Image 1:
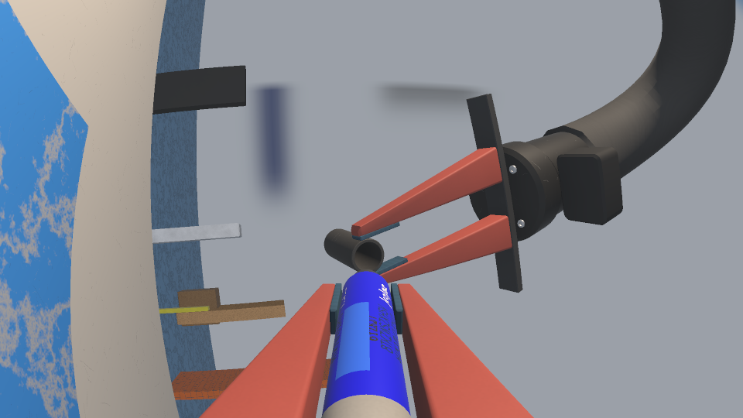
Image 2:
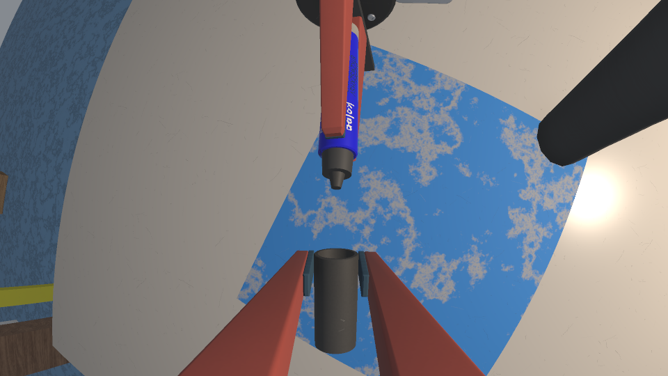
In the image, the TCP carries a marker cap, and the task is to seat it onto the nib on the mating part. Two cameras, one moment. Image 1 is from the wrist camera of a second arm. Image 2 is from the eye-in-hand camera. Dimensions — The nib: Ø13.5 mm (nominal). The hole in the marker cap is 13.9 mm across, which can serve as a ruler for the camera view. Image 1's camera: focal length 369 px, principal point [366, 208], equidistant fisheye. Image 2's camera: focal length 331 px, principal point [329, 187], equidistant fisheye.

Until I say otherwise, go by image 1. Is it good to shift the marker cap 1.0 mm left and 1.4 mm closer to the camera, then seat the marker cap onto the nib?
No. That move goes the wrong way. Tilt the marker cap's tail end 25.2° right and 3.8° closer to the camera, pivoting on its leading end. Move the marker cap 1.0 mm left and 1.4 mm farther from the camera. Then push it straight on.
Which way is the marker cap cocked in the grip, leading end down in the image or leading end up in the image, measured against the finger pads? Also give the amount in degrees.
down, 0.5°
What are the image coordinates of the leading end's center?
[368, 256]
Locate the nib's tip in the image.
[366, 279]
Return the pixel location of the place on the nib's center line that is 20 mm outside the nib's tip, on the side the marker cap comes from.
[366, 264]
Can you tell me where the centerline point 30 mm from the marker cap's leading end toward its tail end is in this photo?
[344, 246]
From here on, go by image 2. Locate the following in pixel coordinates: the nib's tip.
[336, 187]
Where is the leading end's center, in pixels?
[336, 253]
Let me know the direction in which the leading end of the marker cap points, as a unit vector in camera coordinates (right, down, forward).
[0.00, -1.00, -0.07]
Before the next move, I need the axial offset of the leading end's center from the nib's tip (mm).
26.9 mm
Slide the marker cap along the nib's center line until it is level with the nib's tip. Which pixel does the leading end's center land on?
[339, 186]
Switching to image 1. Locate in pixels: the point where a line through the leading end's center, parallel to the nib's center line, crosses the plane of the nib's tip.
[368, 275]
